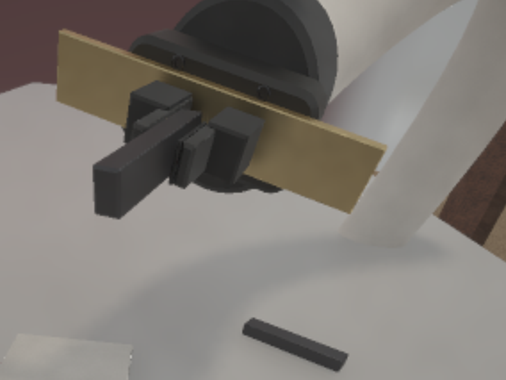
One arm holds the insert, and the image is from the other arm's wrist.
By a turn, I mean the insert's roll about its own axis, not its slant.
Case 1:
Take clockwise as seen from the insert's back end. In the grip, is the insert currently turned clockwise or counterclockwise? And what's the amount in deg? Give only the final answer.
Clockwise, 10°
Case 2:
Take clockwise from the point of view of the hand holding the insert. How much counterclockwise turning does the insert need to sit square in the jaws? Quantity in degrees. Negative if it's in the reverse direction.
10
